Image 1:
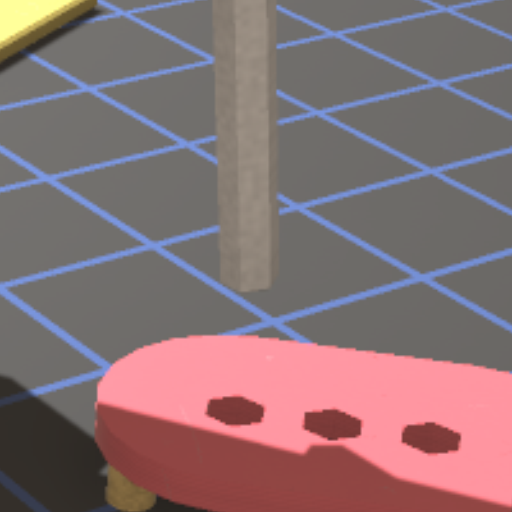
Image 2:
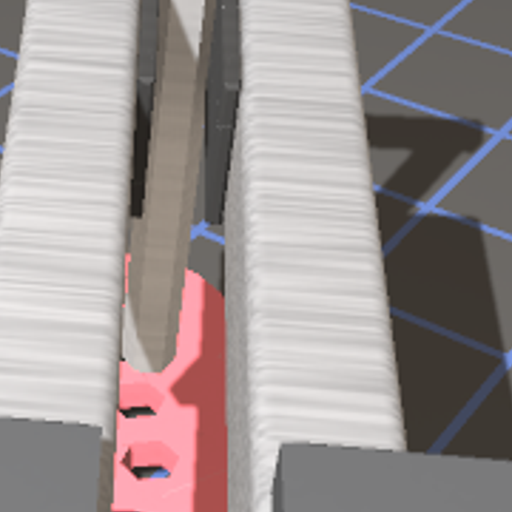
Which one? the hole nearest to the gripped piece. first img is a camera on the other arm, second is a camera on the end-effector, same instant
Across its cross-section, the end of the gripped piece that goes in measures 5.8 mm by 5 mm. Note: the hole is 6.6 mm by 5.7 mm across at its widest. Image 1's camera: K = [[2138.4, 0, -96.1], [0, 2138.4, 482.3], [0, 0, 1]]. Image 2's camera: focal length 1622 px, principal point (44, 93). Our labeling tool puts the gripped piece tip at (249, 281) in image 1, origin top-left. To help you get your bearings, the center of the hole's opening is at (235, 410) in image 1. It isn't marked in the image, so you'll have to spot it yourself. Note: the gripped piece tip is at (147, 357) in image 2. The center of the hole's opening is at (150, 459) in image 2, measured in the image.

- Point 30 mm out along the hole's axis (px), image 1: (266, 133)
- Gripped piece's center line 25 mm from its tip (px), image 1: (245, 41)
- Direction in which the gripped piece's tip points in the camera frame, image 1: [0.11, 0.82, 0.56]
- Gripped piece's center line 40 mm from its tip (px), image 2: (181, 44)
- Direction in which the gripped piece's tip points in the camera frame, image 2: [-0.04, 0.80, 0.60]
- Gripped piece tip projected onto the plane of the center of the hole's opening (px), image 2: (149, 460)
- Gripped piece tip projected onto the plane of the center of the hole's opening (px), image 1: (235, 410)

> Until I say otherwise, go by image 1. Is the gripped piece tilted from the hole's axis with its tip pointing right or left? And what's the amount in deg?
Right, 6.6°

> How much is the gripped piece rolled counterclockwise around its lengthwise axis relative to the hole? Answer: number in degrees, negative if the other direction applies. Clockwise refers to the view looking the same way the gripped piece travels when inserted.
-10.0

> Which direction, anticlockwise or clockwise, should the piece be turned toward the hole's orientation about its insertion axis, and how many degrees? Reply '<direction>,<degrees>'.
anticlockwise,10.0

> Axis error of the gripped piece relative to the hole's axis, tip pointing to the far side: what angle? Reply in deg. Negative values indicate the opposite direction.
+3.6

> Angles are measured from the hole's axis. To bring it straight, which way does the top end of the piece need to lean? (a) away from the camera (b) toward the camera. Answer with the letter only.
a

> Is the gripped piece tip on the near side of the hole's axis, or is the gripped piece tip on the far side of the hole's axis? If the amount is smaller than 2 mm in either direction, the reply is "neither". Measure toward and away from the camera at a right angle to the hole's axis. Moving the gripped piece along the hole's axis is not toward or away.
neither

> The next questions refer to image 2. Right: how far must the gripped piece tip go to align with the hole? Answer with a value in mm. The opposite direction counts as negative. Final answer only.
+0.1
